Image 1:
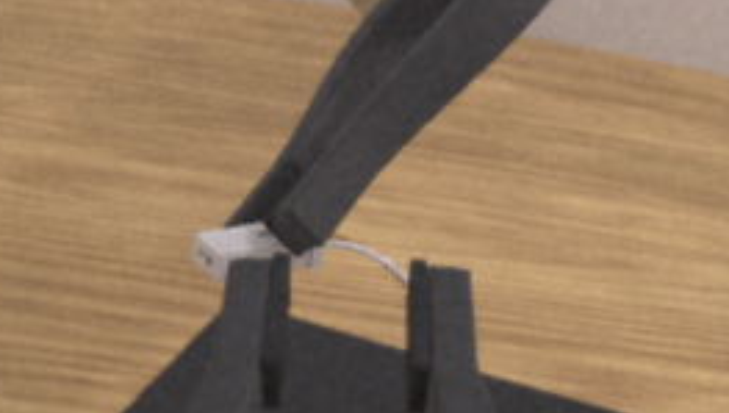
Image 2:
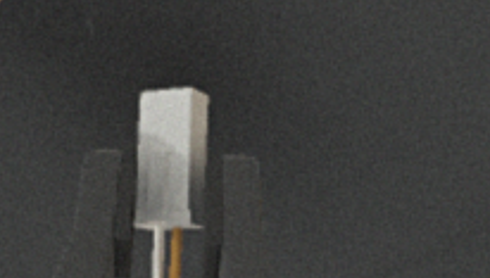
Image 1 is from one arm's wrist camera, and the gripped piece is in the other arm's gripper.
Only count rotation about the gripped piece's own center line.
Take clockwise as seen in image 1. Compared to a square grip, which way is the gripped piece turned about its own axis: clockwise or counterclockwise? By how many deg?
30.1° clockwise

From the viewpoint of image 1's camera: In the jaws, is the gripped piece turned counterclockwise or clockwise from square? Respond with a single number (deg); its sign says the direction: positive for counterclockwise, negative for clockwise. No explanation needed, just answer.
-30.1

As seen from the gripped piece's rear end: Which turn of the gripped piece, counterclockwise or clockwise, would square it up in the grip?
Clockwise

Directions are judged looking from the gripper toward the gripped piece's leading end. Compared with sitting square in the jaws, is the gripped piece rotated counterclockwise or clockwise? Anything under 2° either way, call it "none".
Counterclockwise
